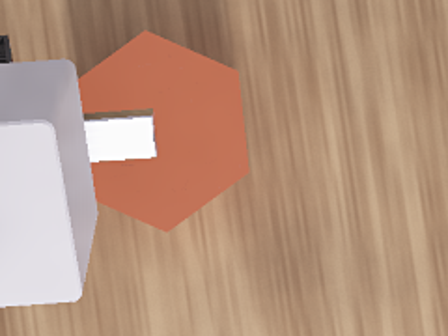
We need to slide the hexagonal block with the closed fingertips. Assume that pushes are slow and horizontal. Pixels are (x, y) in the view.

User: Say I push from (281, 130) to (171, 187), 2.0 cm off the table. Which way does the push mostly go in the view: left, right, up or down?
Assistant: left

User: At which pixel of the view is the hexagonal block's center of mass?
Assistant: (159, 131)

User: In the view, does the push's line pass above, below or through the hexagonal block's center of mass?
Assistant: Below it

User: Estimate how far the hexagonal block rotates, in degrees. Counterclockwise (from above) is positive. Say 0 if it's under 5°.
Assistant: -43
